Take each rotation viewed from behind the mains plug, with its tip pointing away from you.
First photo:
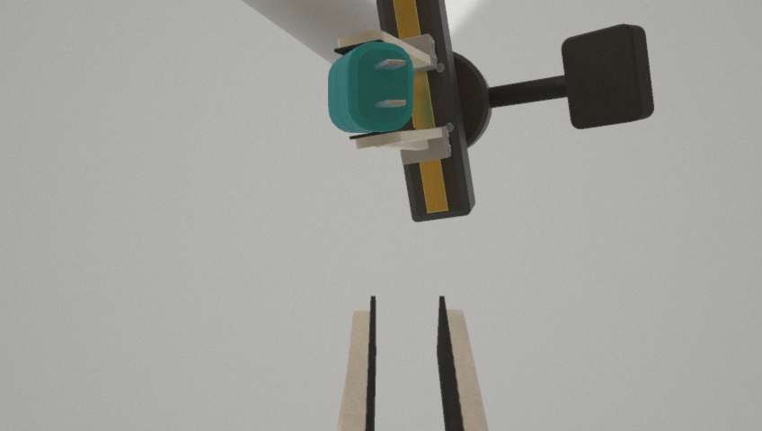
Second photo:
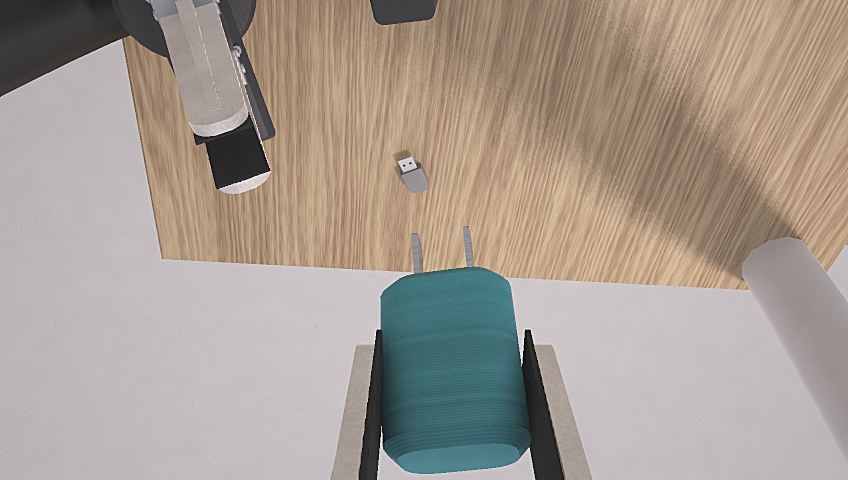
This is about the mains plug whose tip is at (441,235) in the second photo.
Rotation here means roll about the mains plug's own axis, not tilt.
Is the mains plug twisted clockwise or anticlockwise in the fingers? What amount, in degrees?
anticlockwise, 9 degrees
